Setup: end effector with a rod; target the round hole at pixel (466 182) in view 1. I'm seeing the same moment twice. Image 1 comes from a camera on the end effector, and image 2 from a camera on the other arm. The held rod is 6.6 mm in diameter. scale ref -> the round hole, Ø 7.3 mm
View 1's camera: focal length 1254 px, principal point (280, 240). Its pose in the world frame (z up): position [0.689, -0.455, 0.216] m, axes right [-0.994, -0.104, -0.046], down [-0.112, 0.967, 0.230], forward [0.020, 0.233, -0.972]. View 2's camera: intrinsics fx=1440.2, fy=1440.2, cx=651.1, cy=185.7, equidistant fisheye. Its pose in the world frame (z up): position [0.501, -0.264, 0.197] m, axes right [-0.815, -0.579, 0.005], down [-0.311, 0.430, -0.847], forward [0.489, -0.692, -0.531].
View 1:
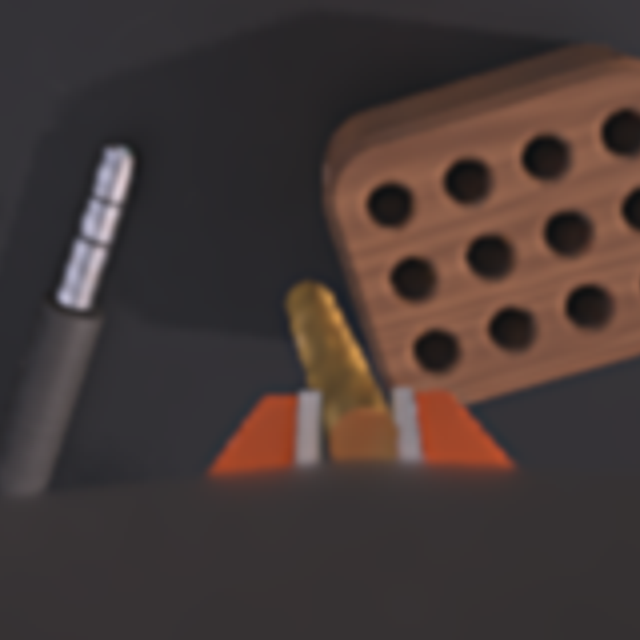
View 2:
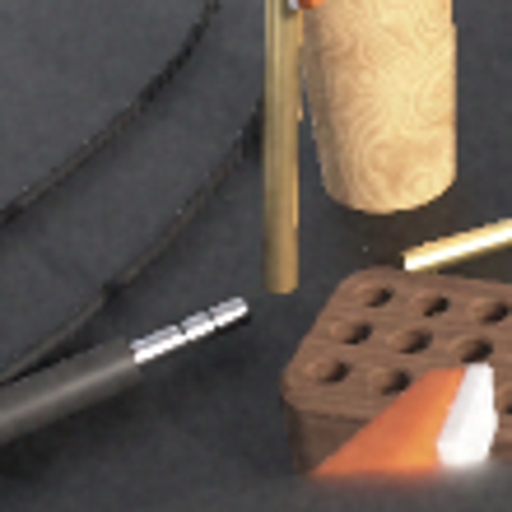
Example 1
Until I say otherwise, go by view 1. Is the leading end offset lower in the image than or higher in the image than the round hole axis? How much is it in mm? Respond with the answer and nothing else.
Lower, 17 mm

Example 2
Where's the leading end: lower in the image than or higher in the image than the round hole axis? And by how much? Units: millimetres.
Lower, 17 mm

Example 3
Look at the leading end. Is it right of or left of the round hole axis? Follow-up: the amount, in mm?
Left, 23 mm

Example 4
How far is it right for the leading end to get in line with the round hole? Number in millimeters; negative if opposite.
23

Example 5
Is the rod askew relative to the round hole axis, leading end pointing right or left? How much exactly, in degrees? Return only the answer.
Left, 5.3°

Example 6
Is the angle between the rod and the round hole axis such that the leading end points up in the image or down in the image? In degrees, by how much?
Down, 6.3°
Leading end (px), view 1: (308, 303)
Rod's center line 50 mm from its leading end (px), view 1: (341, 382)
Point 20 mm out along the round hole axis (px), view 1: (481, 210)
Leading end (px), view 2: (279, 283)
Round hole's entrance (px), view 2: (430, 302)
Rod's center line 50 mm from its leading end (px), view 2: (282, 49)
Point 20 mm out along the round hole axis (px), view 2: (421, 216)
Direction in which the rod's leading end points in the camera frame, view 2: [-0.14, 0.86, 0.48]
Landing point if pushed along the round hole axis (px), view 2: (284, 310)
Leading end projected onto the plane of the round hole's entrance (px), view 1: (309, 291)

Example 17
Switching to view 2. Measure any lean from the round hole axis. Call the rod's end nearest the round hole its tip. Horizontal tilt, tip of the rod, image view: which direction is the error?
Left
